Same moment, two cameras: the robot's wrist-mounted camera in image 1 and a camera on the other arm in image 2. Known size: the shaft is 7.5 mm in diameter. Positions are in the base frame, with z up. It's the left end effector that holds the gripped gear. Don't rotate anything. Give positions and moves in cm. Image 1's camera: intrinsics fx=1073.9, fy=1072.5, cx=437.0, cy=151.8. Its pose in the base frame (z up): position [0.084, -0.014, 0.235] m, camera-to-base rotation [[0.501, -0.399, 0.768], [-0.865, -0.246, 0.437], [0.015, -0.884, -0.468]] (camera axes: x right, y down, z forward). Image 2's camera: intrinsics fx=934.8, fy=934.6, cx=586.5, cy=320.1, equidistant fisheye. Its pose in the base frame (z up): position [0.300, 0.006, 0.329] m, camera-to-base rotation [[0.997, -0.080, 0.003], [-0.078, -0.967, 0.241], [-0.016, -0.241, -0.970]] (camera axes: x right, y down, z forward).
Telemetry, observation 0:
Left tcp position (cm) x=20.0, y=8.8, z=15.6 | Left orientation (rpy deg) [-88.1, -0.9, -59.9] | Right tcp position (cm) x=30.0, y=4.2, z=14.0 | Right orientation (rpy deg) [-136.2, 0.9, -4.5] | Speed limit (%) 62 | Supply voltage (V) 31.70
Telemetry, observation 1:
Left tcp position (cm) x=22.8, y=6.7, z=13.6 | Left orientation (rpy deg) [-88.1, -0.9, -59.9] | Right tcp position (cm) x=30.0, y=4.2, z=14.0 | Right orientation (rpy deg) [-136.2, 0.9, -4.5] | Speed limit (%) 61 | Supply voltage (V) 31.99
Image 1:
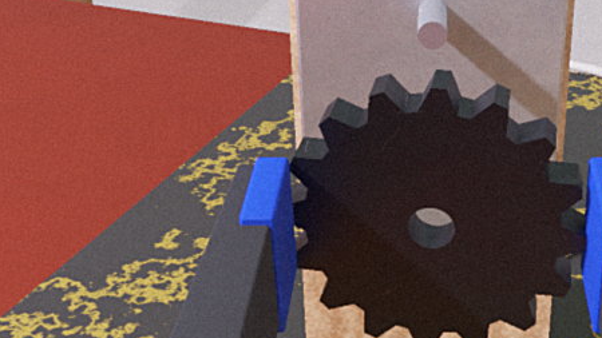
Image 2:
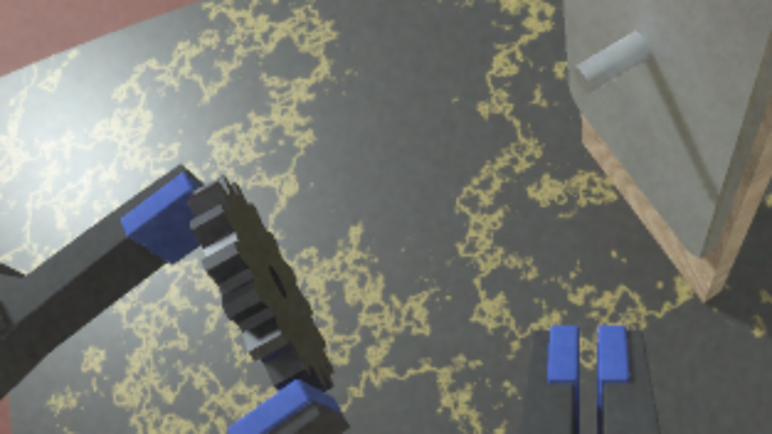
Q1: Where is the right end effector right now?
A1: x=30.0, y=4.2, z=14.0
